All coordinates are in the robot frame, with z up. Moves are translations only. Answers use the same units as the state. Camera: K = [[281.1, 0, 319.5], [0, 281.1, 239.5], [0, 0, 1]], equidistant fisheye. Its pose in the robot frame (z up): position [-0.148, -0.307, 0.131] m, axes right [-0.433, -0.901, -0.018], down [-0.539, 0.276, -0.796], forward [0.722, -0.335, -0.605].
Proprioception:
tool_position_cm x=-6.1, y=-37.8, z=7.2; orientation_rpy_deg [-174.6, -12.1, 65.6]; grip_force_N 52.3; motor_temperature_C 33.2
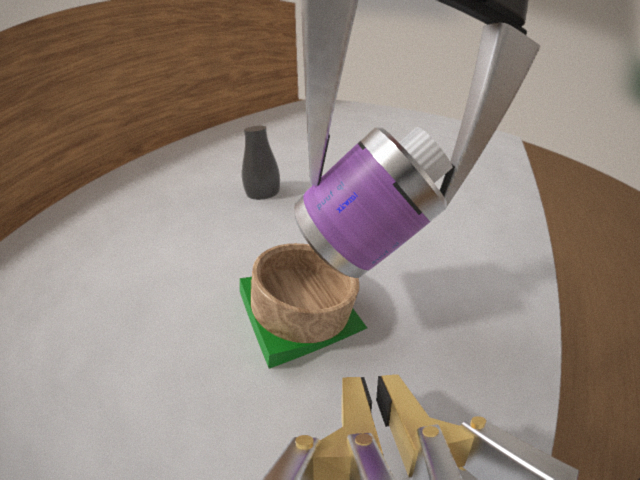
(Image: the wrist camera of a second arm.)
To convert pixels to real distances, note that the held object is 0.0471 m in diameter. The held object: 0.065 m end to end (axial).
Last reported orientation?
[-174.6, -12.1, 65.6]
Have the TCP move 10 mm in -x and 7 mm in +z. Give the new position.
x=-7.1, y=-37.8, z=7.9
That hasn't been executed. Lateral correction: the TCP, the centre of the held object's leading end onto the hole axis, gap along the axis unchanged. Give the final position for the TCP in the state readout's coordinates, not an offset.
x=-5.7, y=-37.3, z=7.3
